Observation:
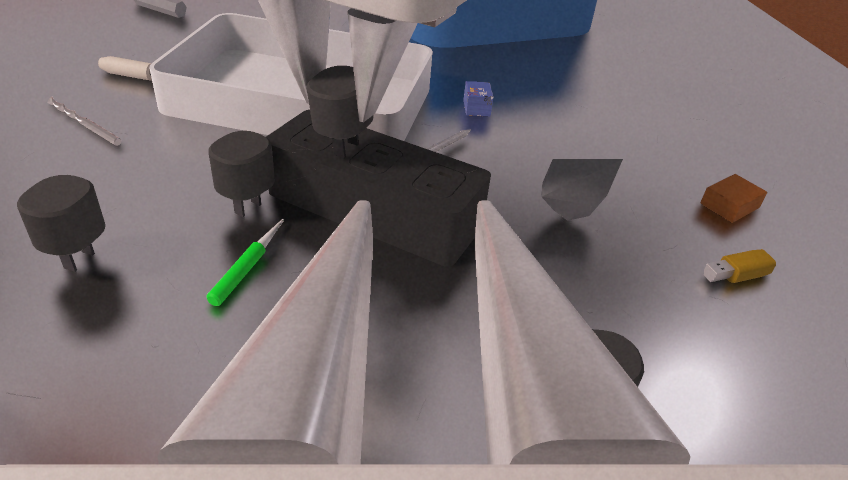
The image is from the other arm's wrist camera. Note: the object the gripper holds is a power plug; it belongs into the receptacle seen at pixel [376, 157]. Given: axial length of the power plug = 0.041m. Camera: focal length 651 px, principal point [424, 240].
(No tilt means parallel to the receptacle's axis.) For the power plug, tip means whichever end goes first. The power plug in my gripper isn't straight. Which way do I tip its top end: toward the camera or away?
Away from the camera.
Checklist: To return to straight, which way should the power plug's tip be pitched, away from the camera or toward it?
The tip should be pitched 2.8° toward the camera.
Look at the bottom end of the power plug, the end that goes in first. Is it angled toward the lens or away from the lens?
away
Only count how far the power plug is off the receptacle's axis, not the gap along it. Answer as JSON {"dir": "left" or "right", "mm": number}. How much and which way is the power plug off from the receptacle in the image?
{"dir": "left", "mm": 15.5}
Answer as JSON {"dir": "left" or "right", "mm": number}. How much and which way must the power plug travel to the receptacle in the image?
{"dir": "right", "mm": 15.5}
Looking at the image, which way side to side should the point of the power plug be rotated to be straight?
Left
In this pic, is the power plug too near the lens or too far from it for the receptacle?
Too far
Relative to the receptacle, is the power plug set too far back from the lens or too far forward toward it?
Too far back from the lens, 3.0 mm.
